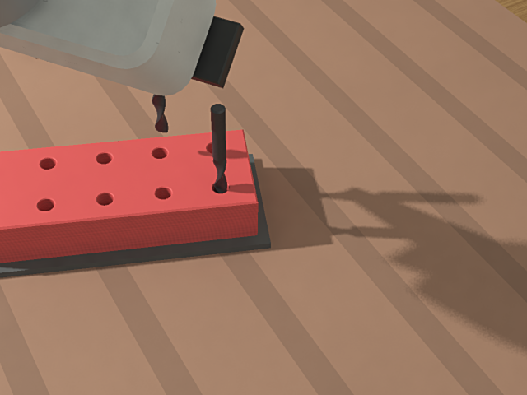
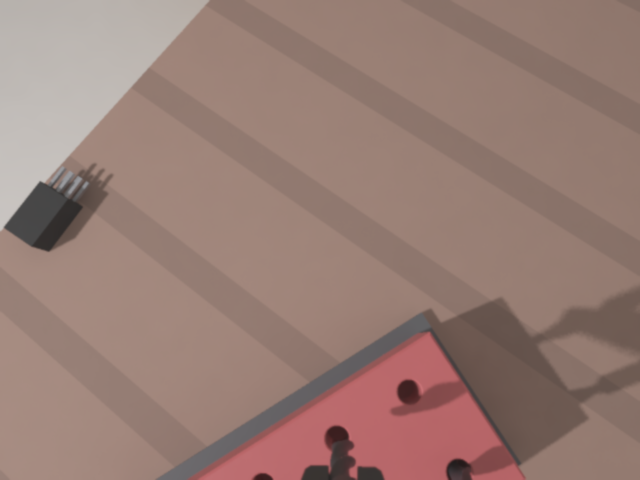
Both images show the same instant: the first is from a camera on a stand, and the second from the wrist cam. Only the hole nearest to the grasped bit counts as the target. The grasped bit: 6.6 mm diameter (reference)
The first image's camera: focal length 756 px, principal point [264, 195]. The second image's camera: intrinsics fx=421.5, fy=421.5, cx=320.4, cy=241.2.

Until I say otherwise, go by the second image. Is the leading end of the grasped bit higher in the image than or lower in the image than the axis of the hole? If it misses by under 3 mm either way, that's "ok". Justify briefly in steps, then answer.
Leading end at [343, 446], hole at [337, 438]
Gap along the axis ≈ 15.3 mm
Pushed straight in, it lands at [343, 434]
Its miss has a component of 4.1 px up in the image
Scale that way ≈ 3.33 px/mm
Offset = 4.1 / 3.33 = 1.2 mm
Answer: ok

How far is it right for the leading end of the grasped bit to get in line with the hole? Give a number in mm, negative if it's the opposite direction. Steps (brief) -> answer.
Leading end at [343, 446], hole at [337, 438]
Gap along the axis ≈ 15.3 mm
Pushed straight in, it lands at [343, 434]
Its miss has a component of 5.8 px right
Scale that way ≈ 3.08 px/mm
Offset = 5.8 / 3.08 = 1.9 mm
Answer: -1.9
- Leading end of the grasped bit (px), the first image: [161, 130]
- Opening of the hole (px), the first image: [159, 152]
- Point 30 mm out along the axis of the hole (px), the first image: [154, 108]
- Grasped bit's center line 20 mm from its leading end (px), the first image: [158, 99]
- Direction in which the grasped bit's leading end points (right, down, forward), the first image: [-0.02, 0.67, 0.74]
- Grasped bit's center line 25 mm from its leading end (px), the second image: [343, 472]
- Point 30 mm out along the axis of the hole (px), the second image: [335, 465]
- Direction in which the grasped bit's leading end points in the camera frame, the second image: [0.05, 0.23, 0.97]
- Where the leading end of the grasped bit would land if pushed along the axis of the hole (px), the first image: [164, 152]
